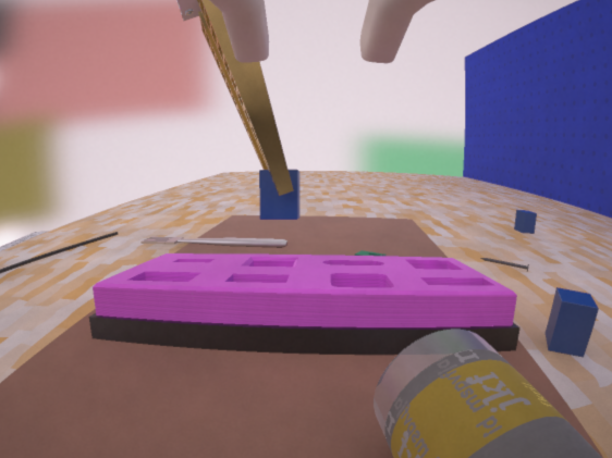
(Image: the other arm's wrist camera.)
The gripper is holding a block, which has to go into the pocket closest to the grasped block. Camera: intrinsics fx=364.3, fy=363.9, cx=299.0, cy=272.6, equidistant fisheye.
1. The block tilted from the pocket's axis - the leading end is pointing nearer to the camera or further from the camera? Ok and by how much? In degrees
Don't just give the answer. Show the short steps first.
If it were straight, the block would be seen about 86° from end-on
It's seen about 86° from end-on
Its back end leans 86 - 86 = 0°
Answer: 0°
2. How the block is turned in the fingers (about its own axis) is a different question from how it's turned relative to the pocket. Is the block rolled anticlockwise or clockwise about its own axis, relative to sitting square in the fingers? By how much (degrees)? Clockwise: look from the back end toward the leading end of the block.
clockwise, 13°
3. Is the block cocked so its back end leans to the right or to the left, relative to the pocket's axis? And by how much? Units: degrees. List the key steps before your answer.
Leading end at (280, 218)
10 mm back along its center line: (280, 199)
If it were straight, that would be at (280, 199)
The difference has a component of 0.1 px to the left
At about 1.89 px/mm, that's 0.1 / 1.89 = 0.1 mm
Its back end leans asin(0.1 / 10) = 1° that way, so its leading end points to the right
Answer: left, 1°
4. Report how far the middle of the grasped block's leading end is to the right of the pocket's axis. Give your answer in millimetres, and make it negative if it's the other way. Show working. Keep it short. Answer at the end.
Leading end at (280, 218), pocket at (271, 261)
Gap along the axis ≈ 25.4 mm
Pushed straight in, it lands at (281, 265)
Its miss has a component of 10.1 px to the right
Scale that way ≈ 1.79 px/mm
Offset = 10.1 / 1.79 = 5.6 mm
Answer: +5.6
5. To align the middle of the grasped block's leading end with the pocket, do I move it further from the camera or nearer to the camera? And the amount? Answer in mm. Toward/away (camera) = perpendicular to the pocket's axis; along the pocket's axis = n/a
Unclear from this view: somewhere between 5.0 mm further and 19.0 mm further. A closer look or another angle would help.
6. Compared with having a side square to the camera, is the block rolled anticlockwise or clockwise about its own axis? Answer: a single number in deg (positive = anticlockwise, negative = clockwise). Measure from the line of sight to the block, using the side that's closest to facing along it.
-7
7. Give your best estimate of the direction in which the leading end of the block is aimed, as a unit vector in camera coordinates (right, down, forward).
[0.00, 0.98, 0.21]
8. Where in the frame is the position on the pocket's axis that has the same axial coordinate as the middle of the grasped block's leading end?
(270, 217)
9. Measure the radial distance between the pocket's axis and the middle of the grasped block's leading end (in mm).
12.9 mm
